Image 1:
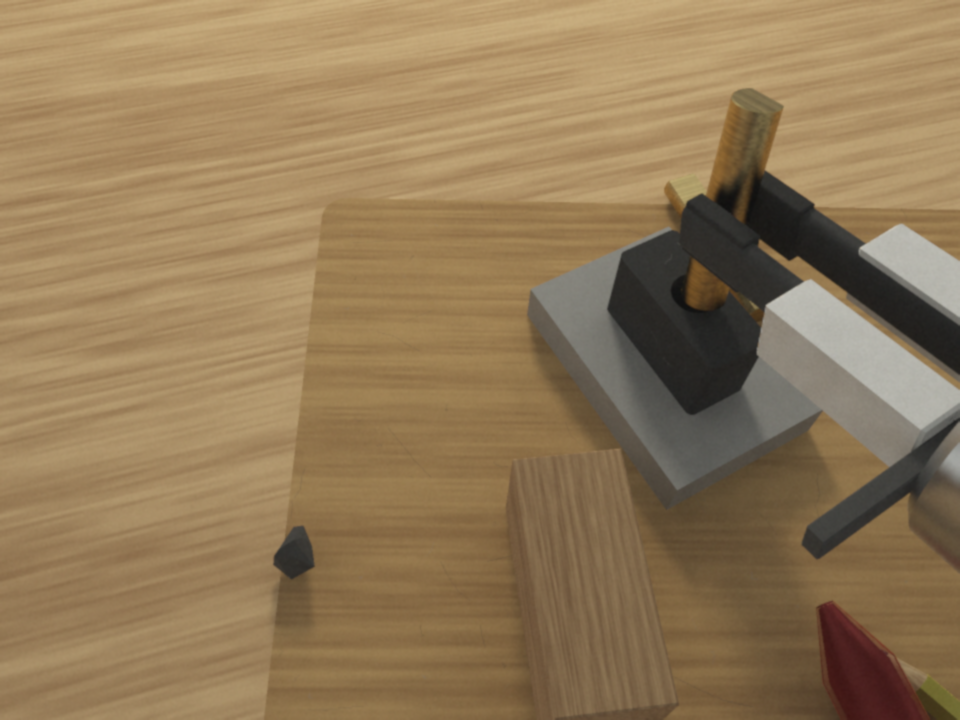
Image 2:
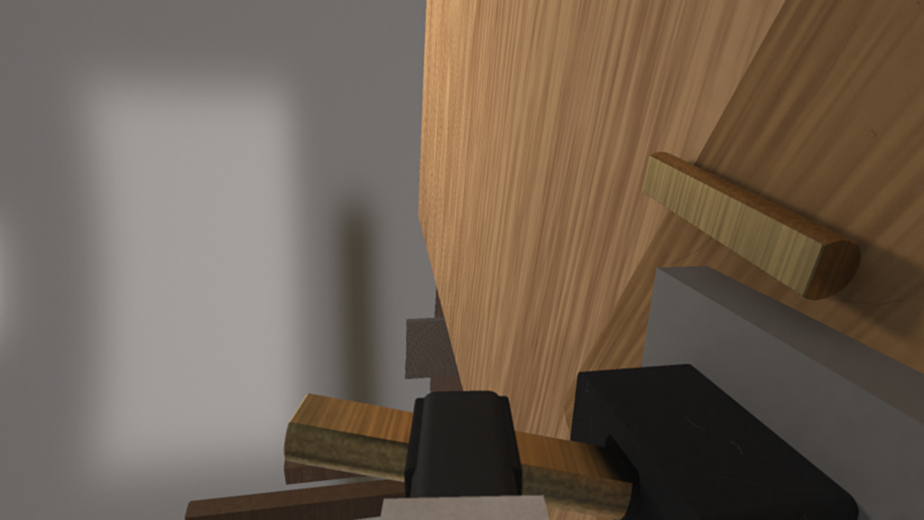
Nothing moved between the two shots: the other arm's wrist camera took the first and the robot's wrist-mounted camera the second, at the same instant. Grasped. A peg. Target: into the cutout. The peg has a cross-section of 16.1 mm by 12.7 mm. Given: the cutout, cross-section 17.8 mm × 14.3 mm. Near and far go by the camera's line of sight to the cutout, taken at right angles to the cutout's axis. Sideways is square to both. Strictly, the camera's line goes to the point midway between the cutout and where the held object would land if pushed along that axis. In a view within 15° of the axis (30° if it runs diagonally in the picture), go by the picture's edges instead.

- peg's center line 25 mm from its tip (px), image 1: x=718, y=240
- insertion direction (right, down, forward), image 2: [0.98, -0.03, 0.20]
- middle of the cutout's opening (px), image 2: x=620, y=470
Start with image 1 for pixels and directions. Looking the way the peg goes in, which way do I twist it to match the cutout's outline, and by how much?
Clockwise, 4°
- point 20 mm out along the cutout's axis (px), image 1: x=708, y=259
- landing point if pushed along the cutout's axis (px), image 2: x=628, y=481
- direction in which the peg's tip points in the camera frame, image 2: [0.98, 0.19, 0.03]
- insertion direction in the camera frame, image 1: [-0.03, 0.52, 0.85]
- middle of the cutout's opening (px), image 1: x=694, y=293
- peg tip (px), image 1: x=702, y=297
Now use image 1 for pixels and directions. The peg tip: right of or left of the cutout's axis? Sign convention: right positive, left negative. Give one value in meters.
0.0033
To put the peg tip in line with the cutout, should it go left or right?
left
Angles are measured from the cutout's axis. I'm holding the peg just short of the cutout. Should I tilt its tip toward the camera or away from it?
Away from the camera.
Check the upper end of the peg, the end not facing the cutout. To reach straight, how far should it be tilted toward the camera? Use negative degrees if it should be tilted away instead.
15°
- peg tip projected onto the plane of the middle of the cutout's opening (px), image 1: x=701, y=300
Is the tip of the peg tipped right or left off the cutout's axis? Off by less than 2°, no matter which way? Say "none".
right
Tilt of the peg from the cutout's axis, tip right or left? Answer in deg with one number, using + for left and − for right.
-5
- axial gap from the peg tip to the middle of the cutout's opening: 0.0022 m
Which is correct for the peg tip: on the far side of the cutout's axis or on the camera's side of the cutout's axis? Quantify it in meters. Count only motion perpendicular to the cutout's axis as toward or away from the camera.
0.0023 m to the camera's side
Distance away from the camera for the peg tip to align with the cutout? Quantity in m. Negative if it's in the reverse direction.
0.0023
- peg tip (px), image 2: x=620, y=482
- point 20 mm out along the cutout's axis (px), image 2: x=542, y=479
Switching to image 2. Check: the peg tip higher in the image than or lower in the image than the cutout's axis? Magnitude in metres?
0.0027 m lower
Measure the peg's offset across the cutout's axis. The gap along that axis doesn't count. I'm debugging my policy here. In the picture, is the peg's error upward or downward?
Downward
